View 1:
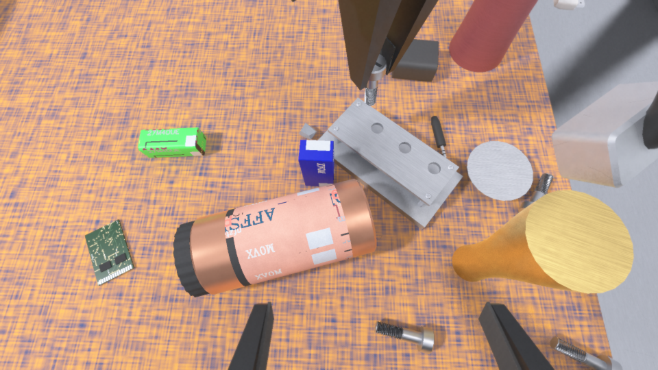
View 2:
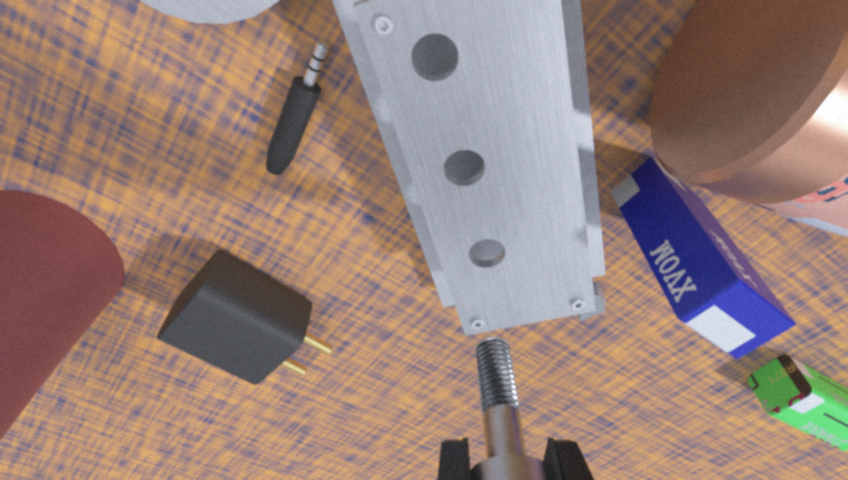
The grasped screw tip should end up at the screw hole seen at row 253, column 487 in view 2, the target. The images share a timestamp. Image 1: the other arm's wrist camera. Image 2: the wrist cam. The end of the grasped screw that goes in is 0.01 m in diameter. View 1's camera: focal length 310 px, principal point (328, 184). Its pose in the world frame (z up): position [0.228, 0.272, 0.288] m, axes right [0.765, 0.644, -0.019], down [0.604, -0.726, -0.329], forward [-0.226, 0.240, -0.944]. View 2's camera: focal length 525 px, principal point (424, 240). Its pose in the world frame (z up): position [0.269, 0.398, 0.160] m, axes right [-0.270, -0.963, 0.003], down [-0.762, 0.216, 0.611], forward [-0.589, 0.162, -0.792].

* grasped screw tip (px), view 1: (370, 101)
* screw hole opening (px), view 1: (377, 128)
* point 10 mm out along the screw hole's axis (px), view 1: (378, 122)
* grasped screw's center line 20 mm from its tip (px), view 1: (371, 85)
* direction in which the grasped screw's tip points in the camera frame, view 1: [0.06, 0.38, 0.92]
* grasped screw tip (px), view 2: (492, 346)
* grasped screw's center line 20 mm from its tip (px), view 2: (500, 409)
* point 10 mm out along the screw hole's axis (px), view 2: (490, 275)
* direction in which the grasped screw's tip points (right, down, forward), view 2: [-0.01, -0.66, 0.75]
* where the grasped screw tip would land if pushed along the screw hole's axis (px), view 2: (484, 289)
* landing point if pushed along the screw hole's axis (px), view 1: (367, 116)
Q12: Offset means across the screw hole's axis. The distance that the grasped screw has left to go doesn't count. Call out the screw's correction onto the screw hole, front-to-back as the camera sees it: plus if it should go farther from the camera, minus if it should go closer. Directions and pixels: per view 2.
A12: -14.8 mm
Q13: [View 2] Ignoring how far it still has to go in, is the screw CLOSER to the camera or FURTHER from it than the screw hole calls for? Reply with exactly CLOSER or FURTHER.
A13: FURTHER
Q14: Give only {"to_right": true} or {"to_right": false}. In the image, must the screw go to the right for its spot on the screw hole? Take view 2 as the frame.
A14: {"to_right": true}
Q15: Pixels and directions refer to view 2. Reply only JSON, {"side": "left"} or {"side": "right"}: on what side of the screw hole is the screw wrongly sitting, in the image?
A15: {"side": "left"}
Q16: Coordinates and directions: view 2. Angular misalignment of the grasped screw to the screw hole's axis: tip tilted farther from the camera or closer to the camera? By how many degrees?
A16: 4 deg closer
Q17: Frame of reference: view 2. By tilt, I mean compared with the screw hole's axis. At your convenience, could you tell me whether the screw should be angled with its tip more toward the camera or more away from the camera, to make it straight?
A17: Away
